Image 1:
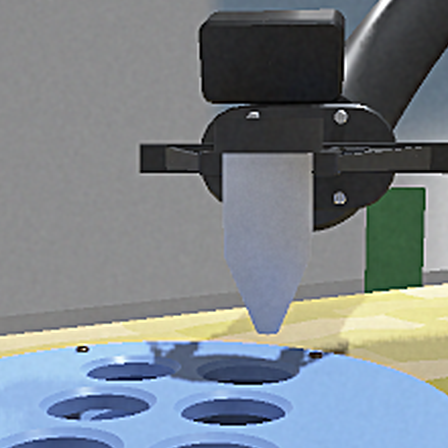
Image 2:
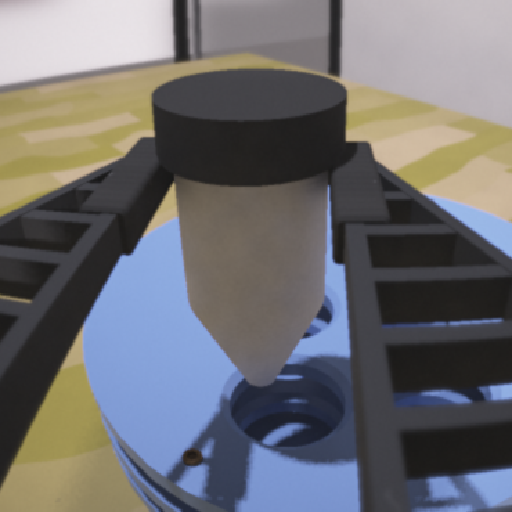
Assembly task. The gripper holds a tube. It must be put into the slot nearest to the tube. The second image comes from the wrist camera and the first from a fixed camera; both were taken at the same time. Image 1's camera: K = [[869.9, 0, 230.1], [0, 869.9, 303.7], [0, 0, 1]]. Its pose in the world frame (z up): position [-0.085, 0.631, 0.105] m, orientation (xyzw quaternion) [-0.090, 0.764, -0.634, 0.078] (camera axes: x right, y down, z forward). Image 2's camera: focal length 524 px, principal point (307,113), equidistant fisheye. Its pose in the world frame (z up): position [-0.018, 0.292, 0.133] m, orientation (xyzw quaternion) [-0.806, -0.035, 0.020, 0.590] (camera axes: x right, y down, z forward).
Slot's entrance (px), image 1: (247,370)
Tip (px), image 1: (267,332)
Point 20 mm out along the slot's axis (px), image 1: (247,306)
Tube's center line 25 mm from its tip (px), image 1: (267,251)
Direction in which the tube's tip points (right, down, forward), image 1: [0.01, 0.98, 0.18]
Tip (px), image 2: (260,375)
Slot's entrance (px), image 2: (287,397)
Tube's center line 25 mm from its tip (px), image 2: (255,287)
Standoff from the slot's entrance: 11.5 mm
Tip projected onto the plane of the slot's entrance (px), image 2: (262,408)
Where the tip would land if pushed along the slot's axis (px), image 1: (267,368)

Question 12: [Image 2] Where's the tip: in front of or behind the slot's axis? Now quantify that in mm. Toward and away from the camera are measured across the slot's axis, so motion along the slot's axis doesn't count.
3.4 mm in front

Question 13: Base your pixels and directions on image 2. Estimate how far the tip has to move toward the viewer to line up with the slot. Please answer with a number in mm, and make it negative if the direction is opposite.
-3.4

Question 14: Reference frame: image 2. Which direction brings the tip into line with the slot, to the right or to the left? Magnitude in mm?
5.9 mm right

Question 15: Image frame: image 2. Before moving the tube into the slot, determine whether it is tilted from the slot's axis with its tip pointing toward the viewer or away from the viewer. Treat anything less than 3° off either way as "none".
none
